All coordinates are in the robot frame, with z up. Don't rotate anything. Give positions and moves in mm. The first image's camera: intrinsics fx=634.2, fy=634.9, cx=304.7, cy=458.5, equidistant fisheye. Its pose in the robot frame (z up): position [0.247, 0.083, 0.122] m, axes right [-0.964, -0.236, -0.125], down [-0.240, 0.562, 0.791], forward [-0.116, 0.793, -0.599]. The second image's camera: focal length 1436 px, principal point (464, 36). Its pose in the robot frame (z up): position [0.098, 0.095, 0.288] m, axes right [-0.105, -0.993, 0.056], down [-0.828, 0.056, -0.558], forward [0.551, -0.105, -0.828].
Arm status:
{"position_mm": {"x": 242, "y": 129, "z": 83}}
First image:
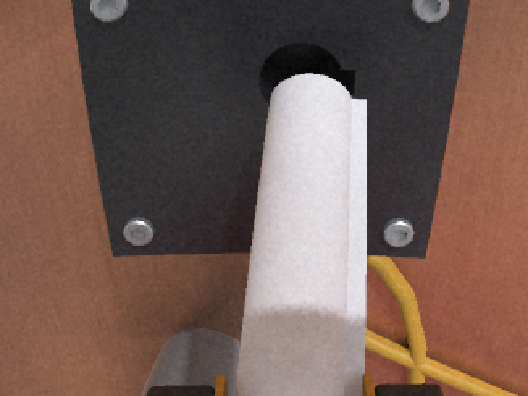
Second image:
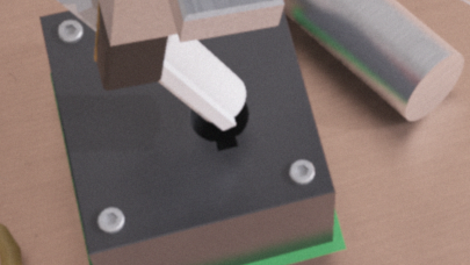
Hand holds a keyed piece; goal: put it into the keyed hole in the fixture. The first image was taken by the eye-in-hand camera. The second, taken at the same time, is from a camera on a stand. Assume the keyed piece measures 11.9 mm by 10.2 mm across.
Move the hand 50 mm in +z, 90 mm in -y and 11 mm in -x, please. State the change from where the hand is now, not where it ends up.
{"x": -11, "y": -90, "z": 50}
